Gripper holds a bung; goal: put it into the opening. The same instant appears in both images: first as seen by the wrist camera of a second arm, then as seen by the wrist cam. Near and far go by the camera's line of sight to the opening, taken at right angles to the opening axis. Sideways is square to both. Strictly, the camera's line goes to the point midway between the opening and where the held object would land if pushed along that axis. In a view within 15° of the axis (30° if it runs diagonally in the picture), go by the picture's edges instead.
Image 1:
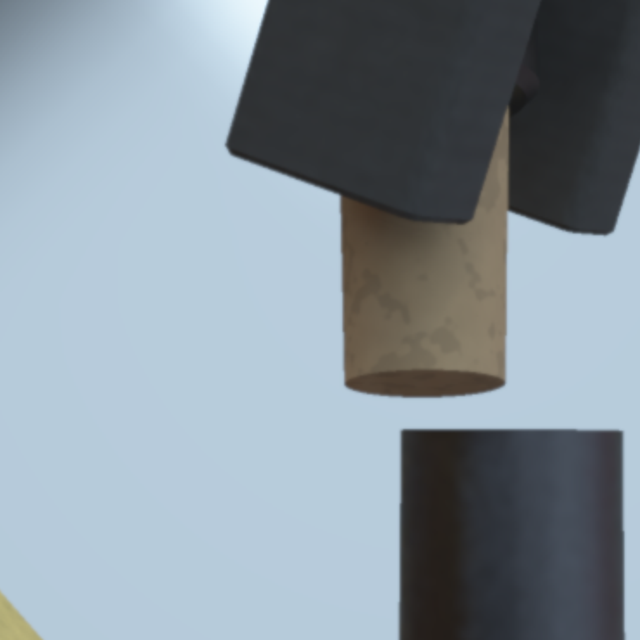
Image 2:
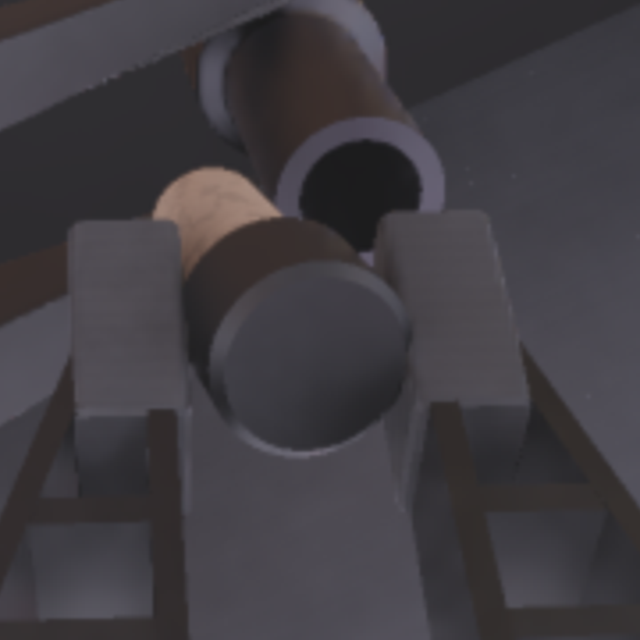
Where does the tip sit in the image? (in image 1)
(425, 384)
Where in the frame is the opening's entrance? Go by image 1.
(511, 430)
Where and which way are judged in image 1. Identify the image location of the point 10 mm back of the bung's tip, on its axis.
(424, 244)
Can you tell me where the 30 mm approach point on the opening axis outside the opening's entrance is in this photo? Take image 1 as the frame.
(511, 50)
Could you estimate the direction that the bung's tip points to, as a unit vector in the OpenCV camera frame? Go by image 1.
[0.01, 0.96, -0.27]
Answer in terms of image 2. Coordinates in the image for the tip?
(208, 223)
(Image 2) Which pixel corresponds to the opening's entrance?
(360, 197)
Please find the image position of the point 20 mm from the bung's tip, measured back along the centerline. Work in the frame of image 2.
(268, 302)
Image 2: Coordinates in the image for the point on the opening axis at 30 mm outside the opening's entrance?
(443, 343)
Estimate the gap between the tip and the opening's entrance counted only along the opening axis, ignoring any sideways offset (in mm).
3.0
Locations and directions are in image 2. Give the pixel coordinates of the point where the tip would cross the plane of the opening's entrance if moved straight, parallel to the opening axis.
(204, 210)
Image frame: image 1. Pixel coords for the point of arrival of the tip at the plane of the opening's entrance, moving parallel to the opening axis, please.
(424, 427)
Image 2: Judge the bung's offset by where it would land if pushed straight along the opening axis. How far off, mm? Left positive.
14.7 mm
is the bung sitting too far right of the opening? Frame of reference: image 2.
no
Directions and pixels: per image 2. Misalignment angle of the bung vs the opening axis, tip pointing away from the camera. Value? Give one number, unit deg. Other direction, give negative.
1
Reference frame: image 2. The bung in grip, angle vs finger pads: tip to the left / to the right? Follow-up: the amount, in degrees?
12° left
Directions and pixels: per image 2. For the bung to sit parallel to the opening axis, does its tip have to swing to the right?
yes
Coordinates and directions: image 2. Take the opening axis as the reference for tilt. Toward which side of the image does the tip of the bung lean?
Left
